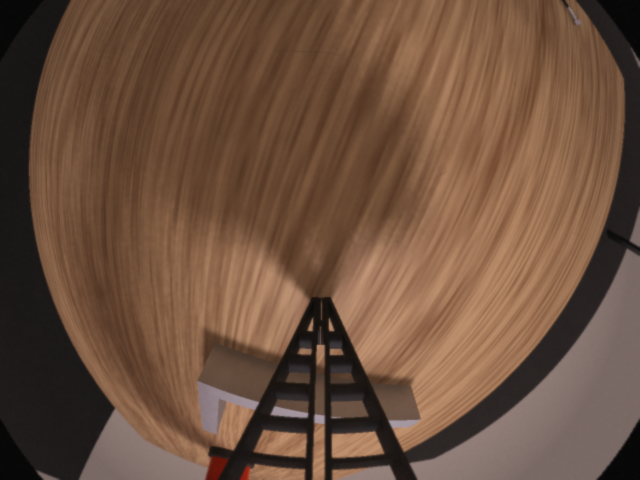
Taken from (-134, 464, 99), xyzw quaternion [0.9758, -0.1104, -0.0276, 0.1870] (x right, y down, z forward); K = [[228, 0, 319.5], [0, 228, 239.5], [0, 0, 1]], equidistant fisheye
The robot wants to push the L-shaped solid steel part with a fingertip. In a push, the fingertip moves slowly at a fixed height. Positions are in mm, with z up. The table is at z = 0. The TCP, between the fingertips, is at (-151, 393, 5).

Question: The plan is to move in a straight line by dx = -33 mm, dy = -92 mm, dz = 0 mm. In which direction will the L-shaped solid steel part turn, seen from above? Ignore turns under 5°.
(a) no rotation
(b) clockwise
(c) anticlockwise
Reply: b
